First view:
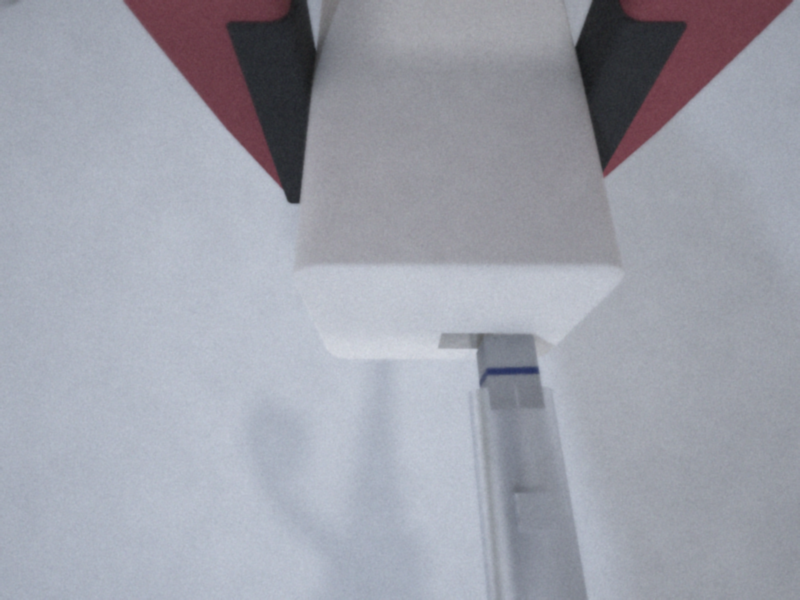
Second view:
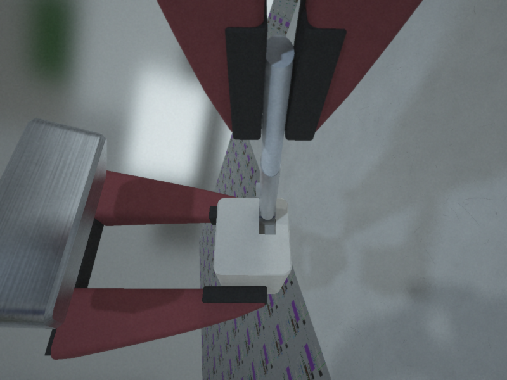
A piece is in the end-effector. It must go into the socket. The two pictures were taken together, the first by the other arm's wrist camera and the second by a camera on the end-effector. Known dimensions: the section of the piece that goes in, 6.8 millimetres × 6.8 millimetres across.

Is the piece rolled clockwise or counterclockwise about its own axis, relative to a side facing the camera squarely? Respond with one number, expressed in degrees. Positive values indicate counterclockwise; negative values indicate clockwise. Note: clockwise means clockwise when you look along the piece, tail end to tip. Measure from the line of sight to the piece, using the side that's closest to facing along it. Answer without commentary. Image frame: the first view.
-14
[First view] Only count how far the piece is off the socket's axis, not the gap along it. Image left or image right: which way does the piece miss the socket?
Image right
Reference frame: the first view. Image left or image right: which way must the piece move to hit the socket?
Image left
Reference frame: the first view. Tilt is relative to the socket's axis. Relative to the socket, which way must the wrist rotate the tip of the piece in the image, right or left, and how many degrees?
Right, 2 degrees
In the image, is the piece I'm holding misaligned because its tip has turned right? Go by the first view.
No
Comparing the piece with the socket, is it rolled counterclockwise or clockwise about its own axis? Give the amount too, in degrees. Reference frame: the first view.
0 degrees
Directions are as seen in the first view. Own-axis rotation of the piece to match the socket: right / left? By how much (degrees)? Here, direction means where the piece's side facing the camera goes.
0 degrees
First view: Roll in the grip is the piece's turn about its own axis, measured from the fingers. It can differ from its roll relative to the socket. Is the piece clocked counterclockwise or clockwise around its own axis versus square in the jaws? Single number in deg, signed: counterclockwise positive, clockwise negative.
0
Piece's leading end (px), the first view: [503, 343]
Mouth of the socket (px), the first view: [464, 341]
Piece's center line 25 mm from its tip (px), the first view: [529, 539]
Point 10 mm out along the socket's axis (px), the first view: [468, 411]
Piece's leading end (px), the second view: [266, 214]
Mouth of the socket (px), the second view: [267, 226]
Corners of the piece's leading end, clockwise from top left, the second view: [258, 207], [274, 207], [274, 221], [259, 221]
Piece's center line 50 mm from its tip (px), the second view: [272, 142]
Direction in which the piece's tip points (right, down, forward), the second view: [0.01, 0.50, 0.87]
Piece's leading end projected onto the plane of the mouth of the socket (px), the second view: [266, 214]
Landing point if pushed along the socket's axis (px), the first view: [503, 340]
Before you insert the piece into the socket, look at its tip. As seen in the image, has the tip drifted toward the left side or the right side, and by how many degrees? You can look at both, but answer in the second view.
The right side, 2 degrees
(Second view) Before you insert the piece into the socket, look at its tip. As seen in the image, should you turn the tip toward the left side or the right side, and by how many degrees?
The left side, 2 degrees
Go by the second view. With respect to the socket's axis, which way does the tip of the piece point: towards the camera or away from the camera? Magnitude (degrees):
Towards, 1 degree
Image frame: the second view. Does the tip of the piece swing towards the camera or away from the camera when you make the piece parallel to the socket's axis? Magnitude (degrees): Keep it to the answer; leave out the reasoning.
Away, 1 degree
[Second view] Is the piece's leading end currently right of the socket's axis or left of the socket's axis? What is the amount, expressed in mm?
Left, 1.2 mm
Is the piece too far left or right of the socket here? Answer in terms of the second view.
left
